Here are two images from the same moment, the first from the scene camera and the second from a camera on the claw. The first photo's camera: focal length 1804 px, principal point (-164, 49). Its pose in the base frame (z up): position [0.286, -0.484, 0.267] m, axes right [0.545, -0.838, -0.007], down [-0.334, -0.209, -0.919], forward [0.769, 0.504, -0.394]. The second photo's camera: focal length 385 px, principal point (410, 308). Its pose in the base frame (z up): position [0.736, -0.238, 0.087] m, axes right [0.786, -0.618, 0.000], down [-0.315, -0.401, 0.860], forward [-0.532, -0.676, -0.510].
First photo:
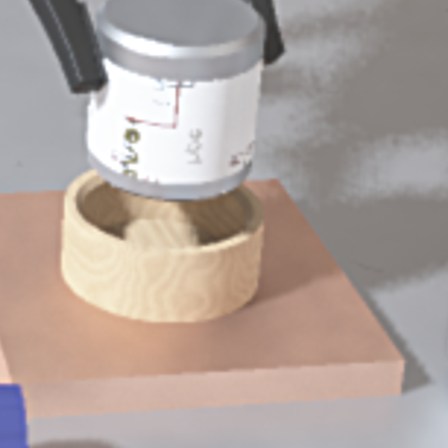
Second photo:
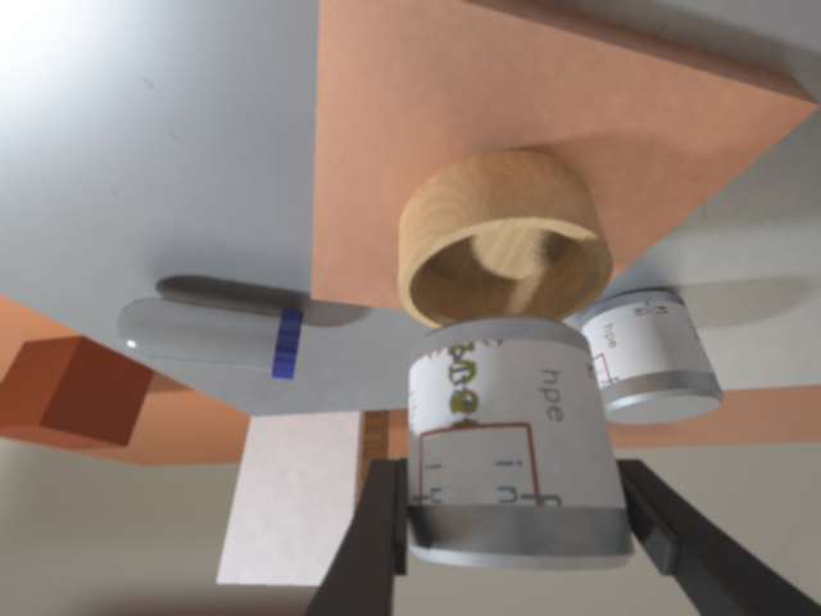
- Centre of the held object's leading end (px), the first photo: (168, 164)
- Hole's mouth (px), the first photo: (163, 204)
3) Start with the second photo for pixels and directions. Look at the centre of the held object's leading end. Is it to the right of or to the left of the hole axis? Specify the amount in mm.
Left, 3.2 mm
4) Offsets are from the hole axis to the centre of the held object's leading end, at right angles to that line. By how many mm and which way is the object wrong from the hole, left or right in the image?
3.2 mm left
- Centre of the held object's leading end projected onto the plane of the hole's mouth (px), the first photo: (164, 213)
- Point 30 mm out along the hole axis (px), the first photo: (170, 105)
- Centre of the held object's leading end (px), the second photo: (495, 349)
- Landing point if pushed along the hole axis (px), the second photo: (489, 299)
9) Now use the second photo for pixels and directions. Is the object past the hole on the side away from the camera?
Yes
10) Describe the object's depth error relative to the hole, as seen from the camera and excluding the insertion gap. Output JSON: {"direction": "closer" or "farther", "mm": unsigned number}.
{"direction": "farther", "mm": 3.9}
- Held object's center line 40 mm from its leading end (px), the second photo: (512, 531)
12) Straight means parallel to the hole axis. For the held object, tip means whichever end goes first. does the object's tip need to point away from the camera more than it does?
yes
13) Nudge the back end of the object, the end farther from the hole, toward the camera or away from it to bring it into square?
Toward the camera
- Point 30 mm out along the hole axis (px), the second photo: (517, 402)
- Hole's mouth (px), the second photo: (500, 290)
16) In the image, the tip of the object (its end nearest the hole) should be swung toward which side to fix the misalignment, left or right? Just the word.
left
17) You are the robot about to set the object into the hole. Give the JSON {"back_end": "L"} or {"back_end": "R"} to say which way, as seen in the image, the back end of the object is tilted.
{"back_end": "L"}
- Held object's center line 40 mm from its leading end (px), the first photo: (178, 30)
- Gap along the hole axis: 14.8 mm
